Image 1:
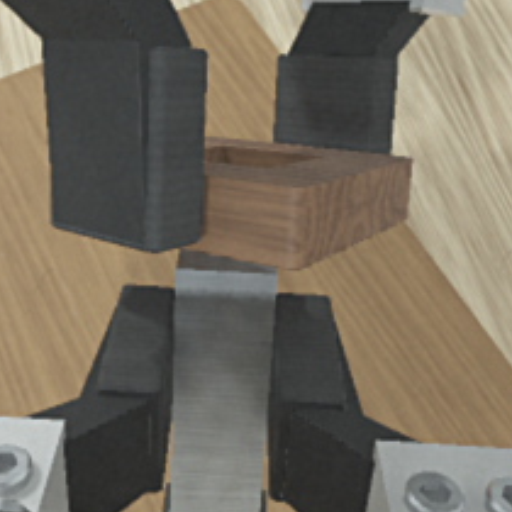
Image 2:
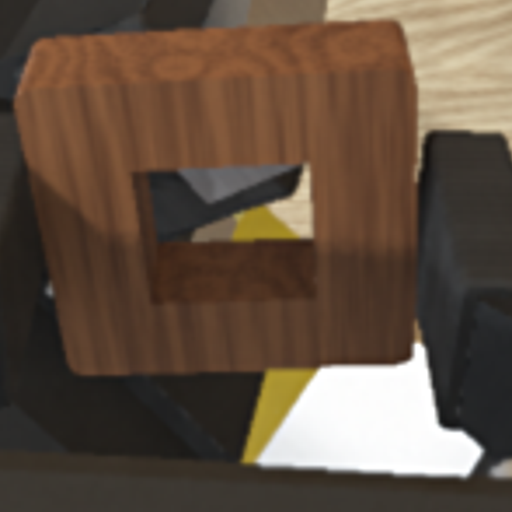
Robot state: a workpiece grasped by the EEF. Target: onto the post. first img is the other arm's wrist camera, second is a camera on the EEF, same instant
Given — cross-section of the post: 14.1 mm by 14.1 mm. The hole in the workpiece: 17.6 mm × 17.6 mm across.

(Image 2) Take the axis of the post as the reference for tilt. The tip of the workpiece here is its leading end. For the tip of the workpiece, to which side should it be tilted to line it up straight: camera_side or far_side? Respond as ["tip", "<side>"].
["tip", "camera_side"]
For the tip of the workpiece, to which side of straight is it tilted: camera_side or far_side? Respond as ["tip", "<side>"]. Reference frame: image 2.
["tip", "far_side"]
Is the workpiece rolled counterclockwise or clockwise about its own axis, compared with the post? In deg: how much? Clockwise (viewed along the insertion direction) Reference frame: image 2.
Clockwise, 31.3°
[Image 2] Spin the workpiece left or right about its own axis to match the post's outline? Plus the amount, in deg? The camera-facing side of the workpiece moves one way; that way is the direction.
Left, 31.3°
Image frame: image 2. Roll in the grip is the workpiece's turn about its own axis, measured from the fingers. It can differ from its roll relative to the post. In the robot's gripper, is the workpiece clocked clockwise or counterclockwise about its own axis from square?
Counterclockwise
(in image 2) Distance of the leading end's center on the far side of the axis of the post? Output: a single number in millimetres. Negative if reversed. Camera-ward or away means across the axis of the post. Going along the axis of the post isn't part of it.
0.6
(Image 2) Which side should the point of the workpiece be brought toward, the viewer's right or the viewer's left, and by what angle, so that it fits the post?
The viewer's right, 6.3°
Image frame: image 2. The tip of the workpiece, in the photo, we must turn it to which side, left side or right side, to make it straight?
right
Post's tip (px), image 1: (227, 251)
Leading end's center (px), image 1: (239, 220)
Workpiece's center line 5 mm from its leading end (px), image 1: (241, 187)
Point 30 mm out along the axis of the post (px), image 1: (237, 45)
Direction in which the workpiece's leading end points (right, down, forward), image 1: [-0.03, 0.98, 0.18]
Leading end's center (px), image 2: (228, 177)
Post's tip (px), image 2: (220, 142)
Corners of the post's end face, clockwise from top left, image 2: (134, 123), (233, 74), (307, 162), (208, 204)
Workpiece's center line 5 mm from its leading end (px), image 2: (227, 207)
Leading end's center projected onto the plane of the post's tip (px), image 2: (234, 149)
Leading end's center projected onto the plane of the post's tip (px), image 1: (238, 249)
